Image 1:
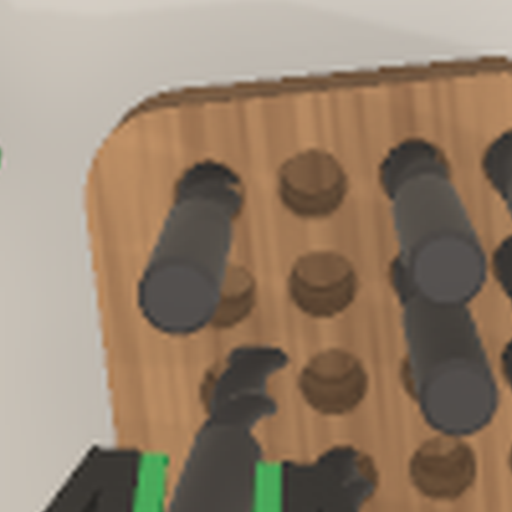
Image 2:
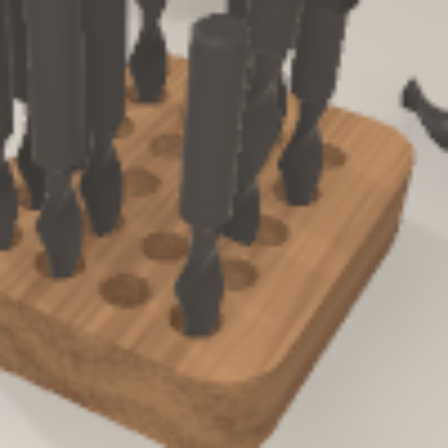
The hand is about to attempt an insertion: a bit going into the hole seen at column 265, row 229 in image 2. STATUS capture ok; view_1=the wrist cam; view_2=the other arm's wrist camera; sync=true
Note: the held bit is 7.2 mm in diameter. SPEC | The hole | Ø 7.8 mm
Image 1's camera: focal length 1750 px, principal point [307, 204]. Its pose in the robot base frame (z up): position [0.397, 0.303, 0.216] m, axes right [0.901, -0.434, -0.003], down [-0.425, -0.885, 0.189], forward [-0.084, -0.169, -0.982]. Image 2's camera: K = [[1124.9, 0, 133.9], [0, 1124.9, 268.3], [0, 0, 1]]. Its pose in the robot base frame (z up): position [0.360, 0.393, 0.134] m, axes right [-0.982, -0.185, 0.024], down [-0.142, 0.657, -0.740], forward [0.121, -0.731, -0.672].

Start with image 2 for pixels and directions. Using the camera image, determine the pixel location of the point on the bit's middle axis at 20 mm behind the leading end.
[252, 133]
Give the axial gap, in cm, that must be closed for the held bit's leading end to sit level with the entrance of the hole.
0.04 cm
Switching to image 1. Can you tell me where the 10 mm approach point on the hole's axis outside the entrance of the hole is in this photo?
[228, 420]
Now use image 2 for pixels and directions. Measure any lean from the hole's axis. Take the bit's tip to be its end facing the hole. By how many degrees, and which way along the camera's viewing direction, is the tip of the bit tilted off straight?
2° away from the camera
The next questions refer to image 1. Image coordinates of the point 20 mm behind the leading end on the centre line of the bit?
[242, 409]
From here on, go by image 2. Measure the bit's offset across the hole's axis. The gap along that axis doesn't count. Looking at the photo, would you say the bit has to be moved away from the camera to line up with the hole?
Yes
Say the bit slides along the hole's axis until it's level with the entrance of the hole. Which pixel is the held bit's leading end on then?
[234, 235]
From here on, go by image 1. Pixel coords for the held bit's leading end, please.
[258, 358]
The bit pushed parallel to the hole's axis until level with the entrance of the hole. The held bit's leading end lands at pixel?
[259, 357]
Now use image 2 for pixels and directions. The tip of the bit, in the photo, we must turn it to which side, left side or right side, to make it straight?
right
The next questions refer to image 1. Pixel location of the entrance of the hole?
[232, 394]
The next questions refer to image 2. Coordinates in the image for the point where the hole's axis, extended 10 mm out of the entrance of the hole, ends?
[272, 179]
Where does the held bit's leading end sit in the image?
[234, 233]
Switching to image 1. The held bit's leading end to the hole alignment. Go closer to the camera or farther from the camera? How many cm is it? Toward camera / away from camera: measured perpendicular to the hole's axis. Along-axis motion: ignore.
0.48 cm farther
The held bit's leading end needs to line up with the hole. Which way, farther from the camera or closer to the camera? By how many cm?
0.48 cm farther
